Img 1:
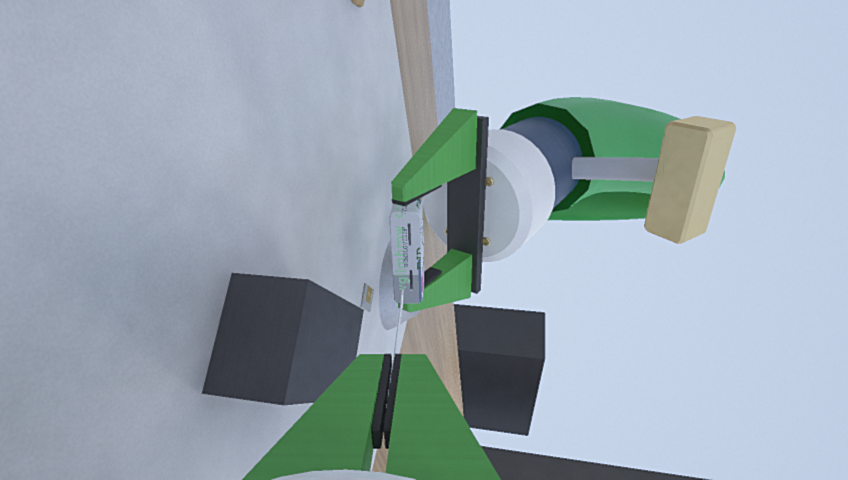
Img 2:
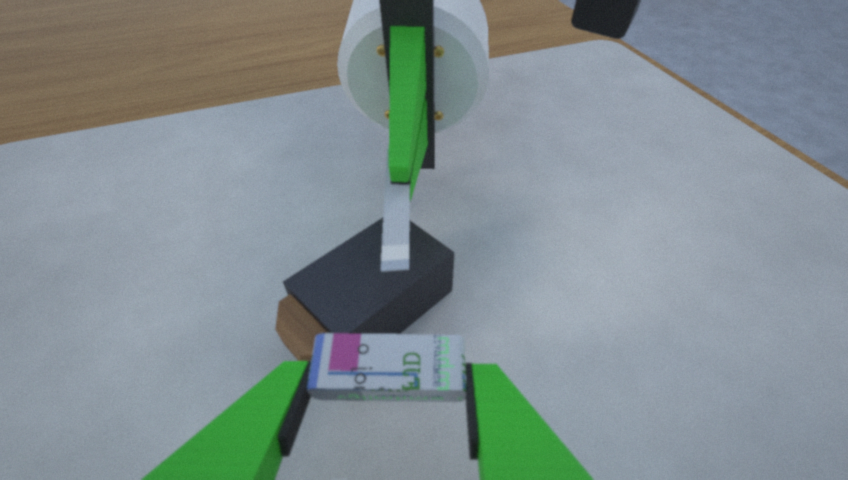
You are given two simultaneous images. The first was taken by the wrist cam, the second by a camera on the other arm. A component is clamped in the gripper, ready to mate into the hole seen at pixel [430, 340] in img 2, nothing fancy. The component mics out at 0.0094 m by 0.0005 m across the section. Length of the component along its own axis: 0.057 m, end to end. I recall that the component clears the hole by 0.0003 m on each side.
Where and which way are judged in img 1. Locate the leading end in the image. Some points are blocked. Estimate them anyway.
(402, 293)
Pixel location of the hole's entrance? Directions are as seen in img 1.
(409, 234)
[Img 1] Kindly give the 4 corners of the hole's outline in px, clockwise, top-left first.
(407, 223), (410, 223), (411, 245), (408, 245)
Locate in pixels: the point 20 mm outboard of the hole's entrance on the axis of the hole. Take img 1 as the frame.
(405, 258)
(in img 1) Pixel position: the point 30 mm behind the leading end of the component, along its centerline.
(395, 348)
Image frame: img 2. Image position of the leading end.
(394, 270)
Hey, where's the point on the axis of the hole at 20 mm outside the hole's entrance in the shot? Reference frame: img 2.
(431, 281)
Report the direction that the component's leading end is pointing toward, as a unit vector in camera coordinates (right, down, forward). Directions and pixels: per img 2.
[0.02, 0.83, -0.55]
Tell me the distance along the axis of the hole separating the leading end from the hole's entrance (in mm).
24.9 mm
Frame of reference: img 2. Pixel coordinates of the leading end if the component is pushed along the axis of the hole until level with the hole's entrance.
(390, 341)
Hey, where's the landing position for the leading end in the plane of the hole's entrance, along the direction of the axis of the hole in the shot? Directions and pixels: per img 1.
(407, 261)
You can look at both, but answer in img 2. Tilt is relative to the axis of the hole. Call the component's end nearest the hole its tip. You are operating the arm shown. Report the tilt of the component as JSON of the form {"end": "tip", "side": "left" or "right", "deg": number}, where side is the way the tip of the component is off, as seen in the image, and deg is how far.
{"end": "tip", "side": "right", "deg": 2}
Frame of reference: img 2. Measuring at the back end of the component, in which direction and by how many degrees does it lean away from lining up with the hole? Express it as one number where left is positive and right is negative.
+2°
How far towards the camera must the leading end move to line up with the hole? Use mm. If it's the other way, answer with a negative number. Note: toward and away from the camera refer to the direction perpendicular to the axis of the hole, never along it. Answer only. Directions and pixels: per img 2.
2.1
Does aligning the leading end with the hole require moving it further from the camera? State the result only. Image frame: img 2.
no
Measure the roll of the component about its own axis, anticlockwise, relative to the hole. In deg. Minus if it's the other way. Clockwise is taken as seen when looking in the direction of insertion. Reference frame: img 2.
-6
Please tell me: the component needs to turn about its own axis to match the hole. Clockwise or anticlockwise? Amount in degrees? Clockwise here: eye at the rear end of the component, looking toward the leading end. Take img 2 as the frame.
anticlockwise, 6°
